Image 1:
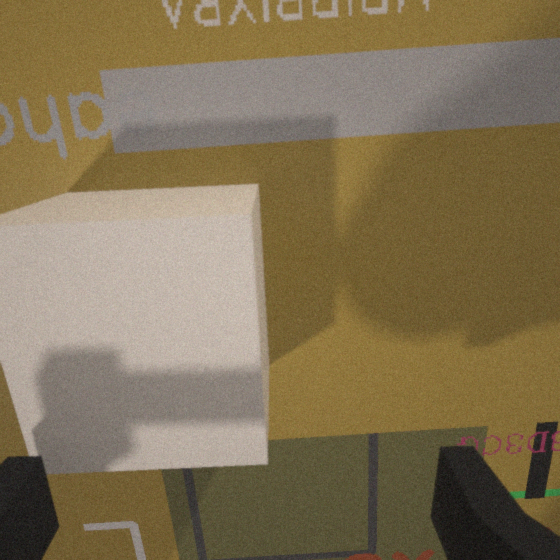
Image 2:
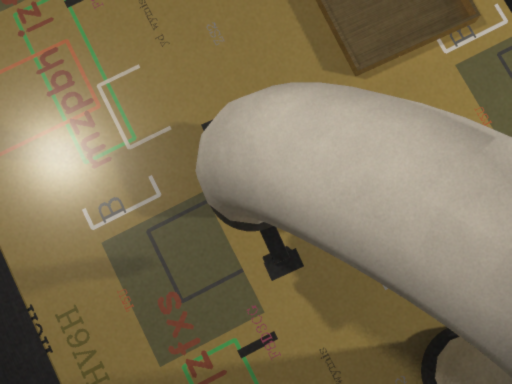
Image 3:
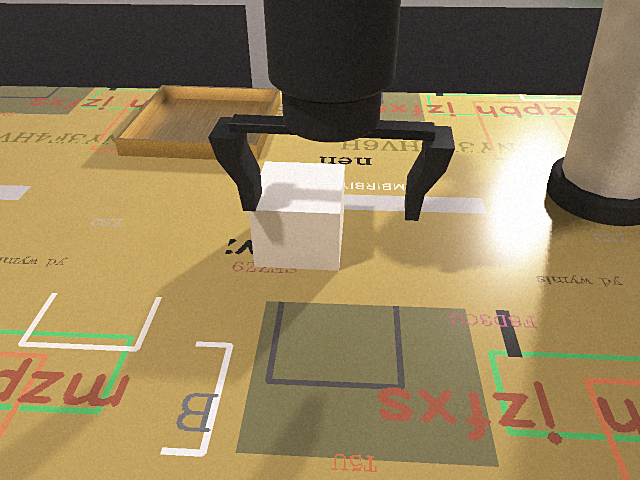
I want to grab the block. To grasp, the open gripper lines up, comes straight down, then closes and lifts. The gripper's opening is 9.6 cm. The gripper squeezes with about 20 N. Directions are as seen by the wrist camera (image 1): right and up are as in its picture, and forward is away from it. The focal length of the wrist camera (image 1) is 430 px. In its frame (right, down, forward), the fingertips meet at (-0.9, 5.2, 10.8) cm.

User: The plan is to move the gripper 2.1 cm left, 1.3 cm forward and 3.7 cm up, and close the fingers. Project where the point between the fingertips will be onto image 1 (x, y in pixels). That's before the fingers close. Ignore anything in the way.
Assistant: (171, 333)

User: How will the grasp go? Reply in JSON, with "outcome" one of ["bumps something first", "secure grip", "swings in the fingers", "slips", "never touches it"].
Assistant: {"outcome": "secure grip"}
